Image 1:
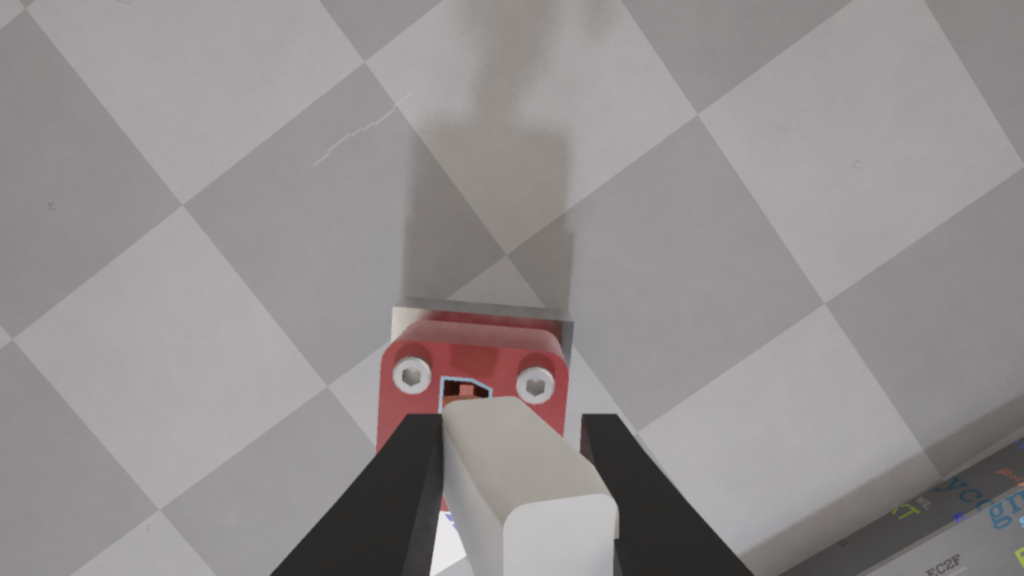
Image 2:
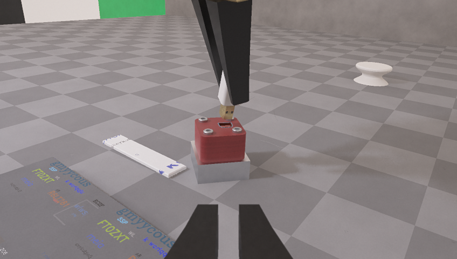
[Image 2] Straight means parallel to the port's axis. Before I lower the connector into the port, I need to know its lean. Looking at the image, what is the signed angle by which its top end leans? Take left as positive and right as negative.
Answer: -8°
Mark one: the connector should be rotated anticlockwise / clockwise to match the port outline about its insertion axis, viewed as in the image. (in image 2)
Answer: clockwise
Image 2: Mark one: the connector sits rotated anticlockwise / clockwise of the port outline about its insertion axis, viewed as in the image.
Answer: anticlockwise
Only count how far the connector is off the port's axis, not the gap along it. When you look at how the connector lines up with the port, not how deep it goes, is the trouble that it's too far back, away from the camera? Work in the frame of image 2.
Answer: No
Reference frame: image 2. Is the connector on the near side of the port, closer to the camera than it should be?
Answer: Yes
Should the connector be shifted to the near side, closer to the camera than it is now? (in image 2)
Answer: No
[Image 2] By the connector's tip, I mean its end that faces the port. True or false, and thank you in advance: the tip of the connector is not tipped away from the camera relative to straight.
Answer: False
